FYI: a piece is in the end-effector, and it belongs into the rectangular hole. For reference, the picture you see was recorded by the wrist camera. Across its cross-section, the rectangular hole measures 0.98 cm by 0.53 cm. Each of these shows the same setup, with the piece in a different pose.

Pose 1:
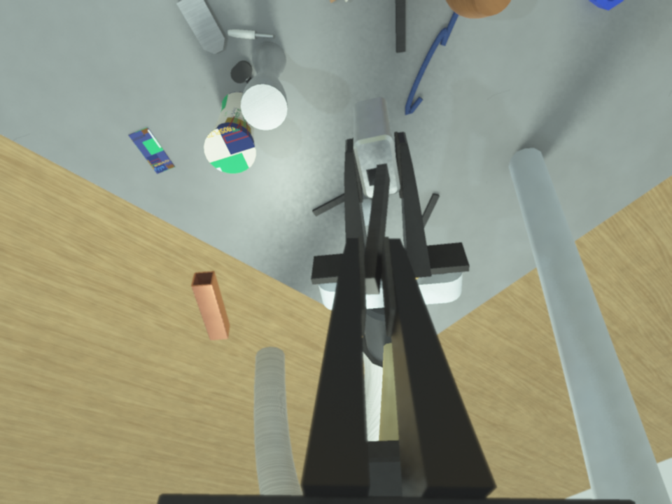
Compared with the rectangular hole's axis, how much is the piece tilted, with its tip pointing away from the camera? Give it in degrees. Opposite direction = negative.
-4
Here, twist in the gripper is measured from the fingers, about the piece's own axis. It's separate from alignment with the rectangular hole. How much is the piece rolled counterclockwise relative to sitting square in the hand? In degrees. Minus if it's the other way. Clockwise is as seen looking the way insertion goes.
14
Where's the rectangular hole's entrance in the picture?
(372, 177)
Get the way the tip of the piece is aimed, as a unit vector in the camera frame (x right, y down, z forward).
[0.15, -0.72, 0.68]

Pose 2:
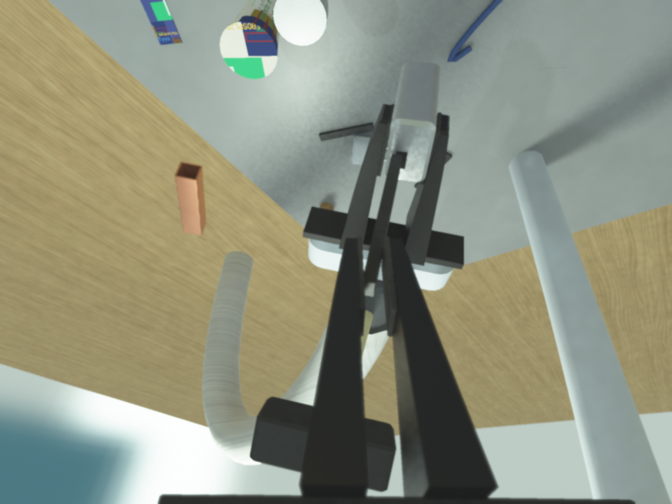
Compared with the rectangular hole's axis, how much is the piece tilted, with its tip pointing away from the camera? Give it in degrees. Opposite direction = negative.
-1
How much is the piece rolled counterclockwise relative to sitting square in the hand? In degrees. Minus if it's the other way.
1
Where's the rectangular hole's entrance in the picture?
(400, 160)
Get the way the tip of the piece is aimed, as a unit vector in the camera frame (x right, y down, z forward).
[0.23, -0.78, 0.58]

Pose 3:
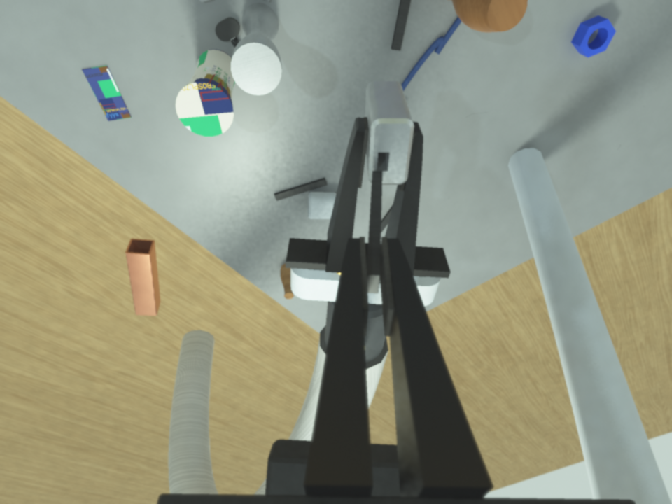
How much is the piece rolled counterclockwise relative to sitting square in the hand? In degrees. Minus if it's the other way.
0
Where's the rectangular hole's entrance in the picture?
(383, 161)
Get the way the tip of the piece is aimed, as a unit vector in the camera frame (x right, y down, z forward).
[0.10, -0.67, 0.74]

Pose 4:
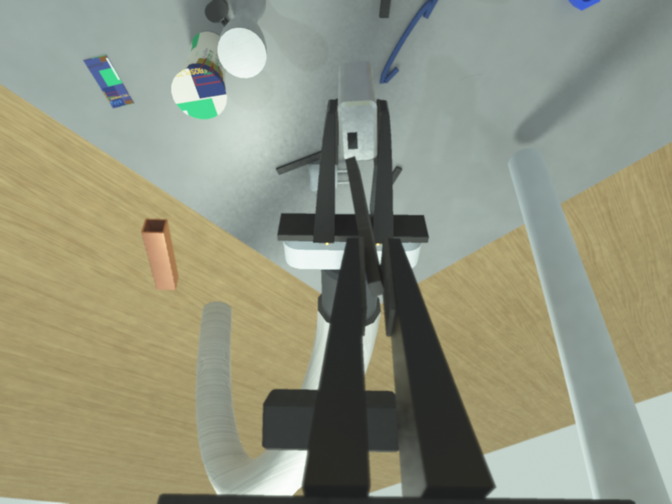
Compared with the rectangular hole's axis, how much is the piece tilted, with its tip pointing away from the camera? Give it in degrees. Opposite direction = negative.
-5
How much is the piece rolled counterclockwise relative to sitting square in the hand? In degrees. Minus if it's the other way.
17
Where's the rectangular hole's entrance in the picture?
(352, 140)
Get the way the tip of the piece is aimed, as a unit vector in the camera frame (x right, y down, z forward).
[-0.10, -0.77, 0.63]

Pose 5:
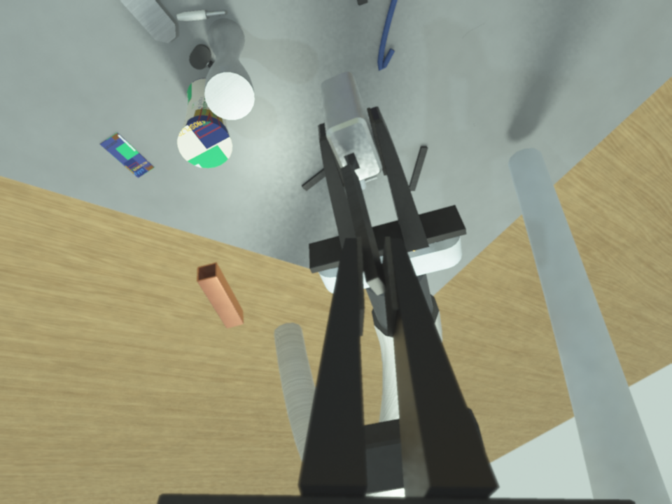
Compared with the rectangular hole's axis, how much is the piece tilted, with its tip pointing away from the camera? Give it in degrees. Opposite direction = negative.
0
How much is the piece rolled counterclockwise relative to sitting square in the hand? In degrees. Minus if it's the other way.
29
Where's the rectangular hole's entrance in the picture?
(352, 162)
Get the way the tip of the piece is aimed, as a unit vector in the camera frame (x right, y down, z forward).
[-0.12, -0.72, 0.69]

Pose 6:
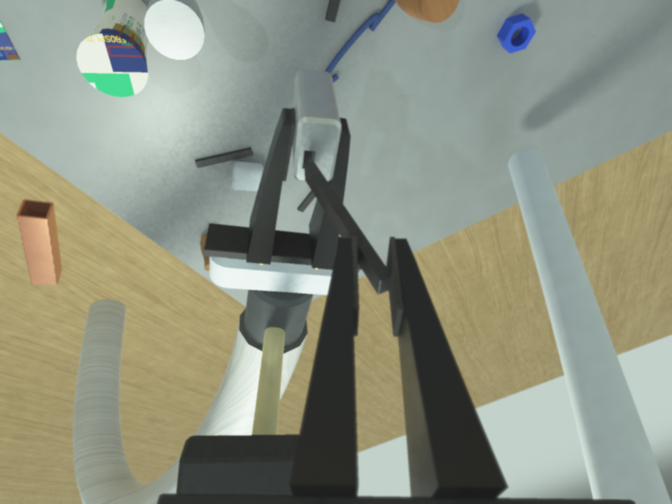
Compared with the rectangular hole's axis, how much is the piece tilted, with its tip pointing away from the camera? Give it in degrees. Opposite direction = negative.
-5
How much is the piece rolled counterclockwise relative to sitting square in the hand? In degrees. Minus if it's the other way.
-1
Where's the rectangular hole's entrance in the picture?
(308, 160)
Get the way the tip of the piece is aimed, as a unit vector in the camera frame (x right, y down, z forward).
[-0.43, -0.71, 0.56]

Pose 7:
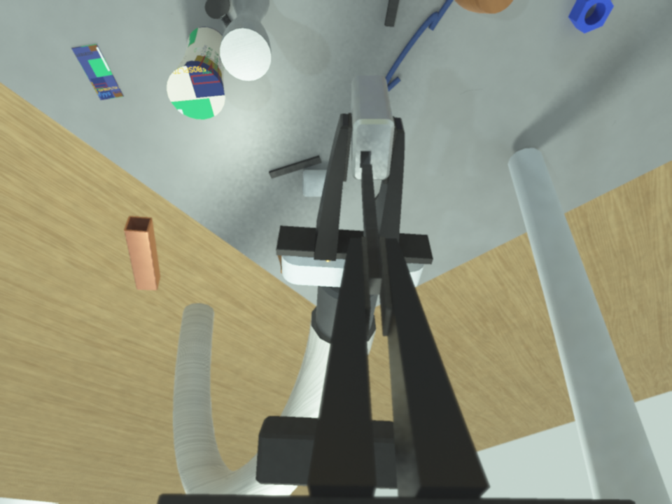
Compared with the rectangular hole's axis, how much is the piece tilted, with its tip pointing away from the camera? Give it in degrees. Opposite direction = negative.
0
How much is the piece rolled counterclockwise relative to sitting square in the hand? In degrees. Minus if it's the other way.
0
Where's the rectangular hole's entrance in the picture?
(365, 159)
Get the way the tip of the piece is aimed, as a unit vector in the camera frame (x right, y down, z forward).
[0.01, -0.72, 0.69]

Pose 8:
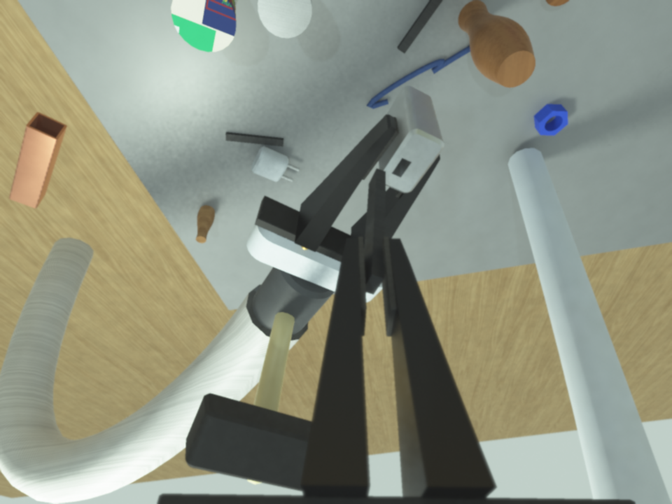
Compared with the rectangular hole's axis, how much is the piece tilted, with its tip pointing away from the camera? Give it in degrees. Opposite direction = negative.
2
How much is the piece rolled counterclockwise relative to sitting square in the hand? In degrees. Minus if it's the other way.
-20
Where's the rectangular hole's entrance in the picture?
(401, 167)
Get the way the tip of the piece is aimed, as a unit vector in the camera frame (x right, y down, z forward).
[0.10, -0.68, 0.73]
